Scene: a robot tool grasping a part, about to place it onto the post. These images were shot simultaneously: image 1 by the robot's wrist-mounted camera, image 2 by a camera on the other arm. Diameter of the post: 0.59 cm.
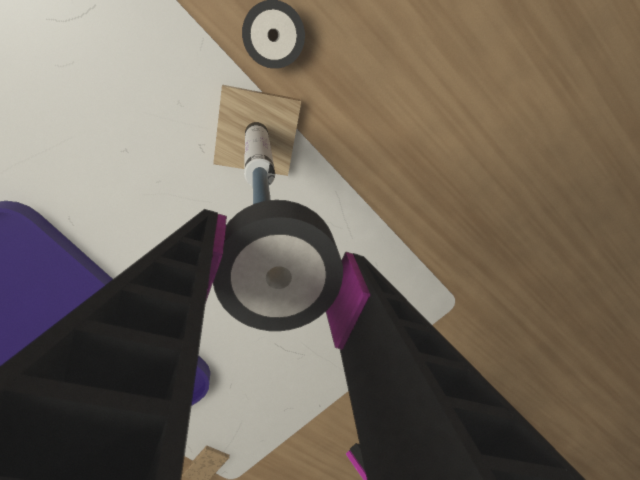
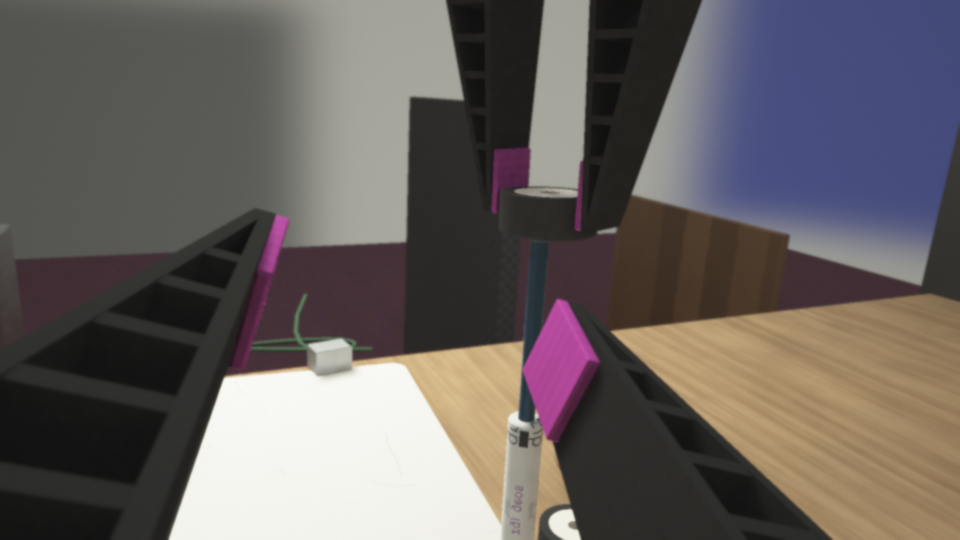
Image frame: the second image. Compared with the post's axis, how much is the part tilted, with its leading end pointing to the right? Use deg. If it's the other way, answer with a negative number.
1
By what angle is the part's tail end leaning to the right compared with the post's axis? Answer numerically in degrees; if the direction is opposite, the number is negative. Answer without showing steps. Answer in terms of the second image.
-1
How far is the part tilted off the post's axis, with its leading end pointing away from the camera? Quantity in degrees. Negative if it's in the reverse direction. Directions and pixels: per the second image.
-1
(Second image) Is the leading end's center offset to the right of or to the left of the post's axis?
Right
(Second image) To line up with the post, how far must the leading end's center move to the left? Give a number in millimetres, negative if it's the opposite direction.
2.2
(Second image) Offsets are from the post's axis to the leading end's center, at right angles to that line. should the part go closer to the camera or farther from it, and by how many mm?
farther from the camera, 2.4 mm
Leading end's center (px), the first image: (276, 254)
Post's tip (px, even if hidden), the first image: (265, 243)
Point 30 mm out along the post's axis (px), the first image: (270, 306)
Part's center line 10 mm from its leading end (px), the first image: (278, 272)
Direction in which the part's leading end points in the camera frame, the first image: [-0.12, -0.42, 0.90]
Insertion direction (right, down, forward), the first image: [-0.14, -0.42, 0.89]
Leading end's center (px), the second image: (547, 232)
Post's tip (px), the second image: (540, 240)
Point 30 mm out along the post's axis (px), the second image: (547, 145)
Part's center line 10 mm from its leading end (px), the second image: (549, 200)
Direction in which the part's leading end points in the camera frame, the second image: [-0.03, 0.97, 0.24]
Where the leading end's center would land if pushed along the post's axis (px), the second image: (546, 242)
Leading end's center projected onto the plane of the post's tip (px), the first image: (276, 248)
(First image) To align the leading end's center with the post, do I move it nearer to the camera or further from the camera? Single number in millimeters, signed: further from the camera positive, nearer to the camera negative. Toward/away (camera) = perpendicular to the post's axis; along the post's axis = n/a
-1.8
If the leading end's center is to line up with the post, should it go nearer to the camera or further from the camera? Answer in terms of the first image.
Nearer
